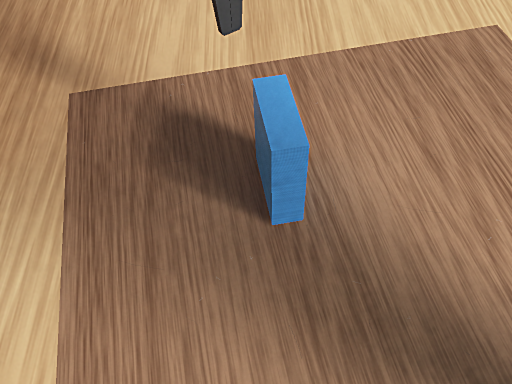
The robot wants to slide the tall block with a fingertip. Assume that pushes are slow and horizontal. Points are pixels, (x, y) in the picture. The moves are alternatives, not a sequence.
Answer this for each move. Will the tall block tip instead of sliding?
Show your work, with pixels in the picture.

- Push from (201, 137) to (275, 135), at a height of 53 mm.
Center of mass: (278, 152)
The push is 53 mm up, and the edge of the base is 11 mm past the center of mass.
Tipping takes table friction over about 0.2, and most tables have more.
Answer: Yes.

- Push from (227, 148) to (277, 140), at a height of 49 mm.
Center of mass: (278, 152)
The push is 49 mm up, and the edge of the base is 11 mm past the center of mass.
Tipping takes table friction over about 0.2, and most tables have more.
Answer: Yes.
